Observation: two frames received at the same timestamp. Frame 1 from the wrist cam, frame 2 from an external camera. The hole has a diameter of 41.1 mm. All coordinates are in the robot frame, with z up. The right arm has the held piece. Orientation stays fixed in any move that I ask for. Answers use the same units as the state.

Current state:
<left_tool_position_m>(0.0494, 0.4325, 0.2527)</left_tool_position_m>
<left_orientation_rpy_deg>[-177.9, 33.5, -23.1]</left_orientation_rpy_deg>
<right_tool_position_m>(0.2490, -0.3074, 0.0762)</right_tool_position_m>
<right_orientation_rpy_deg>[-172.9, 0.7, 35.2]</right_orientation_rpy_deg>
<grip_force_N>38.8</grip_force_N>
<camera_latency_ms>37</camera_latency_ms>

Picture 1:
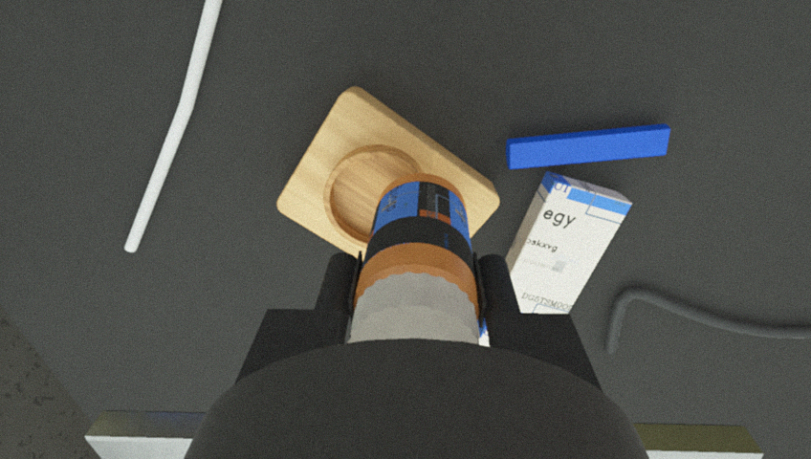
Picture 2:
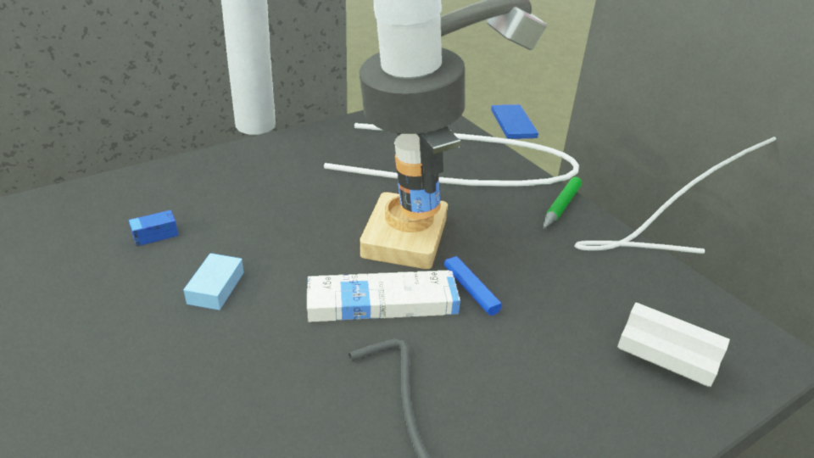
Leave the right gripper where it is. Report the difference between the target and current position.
(0.0000, 0.0000, 0.0000)
